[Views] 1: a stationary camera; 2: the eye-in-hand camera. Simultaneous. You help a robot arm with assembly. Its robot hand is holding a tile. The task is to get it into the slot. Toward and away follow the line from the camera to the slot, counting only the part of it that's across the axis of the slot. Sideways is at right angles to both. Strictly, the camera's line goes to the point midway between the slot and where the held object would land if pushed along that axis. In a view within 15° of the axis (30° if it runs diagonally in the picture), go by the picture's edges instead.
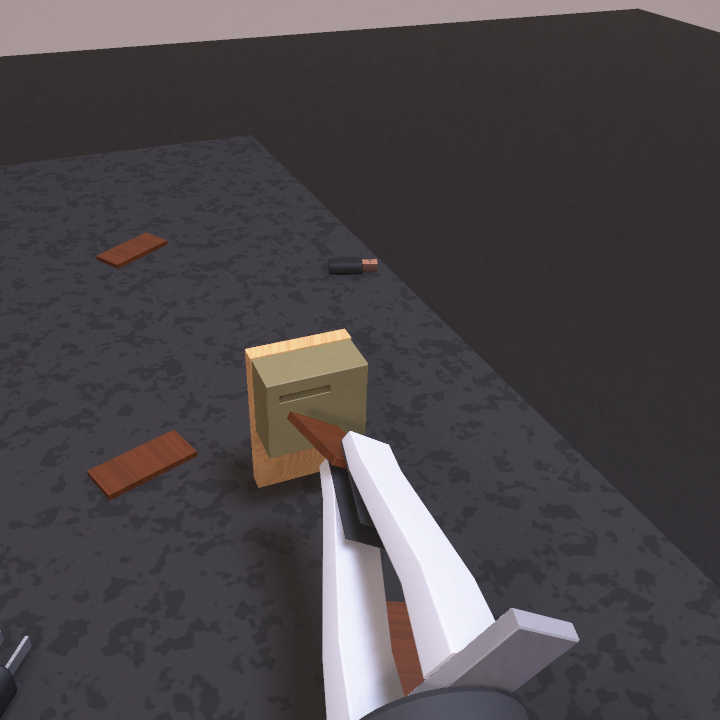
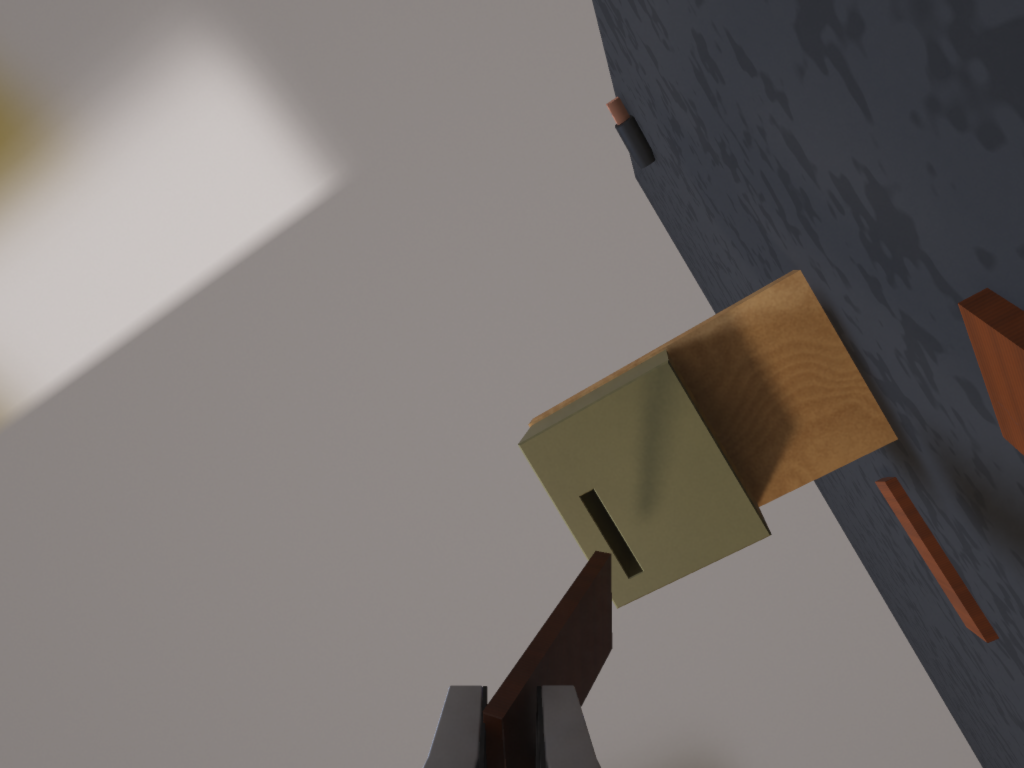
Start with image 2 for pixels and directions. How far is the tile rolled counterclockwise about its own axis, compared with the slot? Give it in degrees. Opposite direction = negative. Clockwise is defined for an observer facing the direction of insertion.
-31
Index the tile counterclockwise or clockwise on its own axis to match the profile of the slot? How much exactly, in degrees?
31° counterclockwise
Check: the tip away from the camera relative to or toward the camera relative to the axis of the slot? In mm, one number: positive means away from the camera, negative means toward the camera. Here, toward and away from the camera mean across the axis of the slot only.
6.2
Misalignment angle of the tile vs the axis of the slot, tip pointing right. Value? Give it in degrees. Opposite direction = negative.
15
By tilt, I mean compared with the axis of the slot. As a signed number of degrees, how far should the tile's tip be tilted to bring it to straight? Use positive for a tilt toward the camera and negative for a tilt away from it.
-10°
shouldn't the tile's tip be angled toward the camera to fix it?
no
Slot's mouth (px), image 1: x=305, y=394
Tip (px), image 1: x=312, y=422
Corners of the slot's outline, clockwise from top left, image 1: x=279, y=396, x=329, y=385, x=329, y=391, x=279, y=403
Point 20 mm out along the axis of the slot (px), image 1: x=320, y=419
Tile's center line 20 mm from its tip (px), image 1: x=329, y=438
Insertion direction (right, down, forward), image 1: [-0.40, -0.54, 0.74]
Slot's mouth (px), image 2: x=611, y=533
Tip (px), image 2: x=604, y=599
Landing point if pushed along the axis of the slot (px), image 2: x=609, y=556
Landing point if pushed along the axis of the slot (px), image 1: x=294, y=390
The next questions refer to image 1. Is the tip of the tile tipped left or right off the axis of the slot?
Left
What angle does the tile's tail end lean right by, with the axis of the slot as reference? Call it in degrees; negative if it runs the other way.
8
